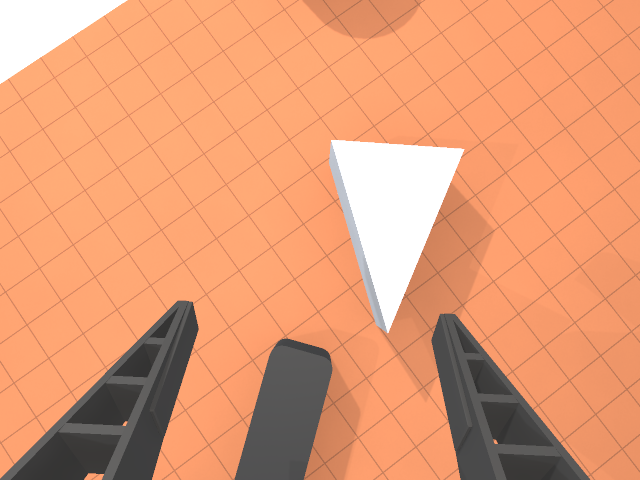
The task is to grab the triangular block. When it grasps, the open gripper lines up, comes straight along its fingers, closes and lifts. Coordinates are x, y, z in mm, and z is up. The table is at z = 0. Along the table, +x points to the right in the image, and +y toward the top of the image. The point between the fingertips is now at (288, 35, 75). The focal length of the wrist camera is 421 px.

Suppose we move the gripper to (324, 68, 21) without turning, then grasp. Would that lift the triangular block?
Yes.
